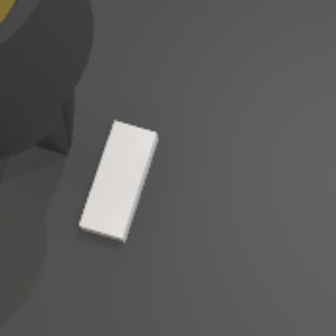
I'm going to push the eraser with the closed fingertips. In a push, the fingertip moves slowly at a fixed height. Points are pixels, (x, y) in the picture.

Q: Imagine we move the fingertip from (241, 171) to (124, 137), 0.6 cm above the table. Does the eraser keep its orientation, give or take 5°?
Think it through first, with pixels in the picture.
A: In the picture, it goes mostly left.
The center of mass is at (119, 181).
The push's line passes above the center of mass.
Pushing left, above the center of mass, turns it counterclockwise.
Answer: No
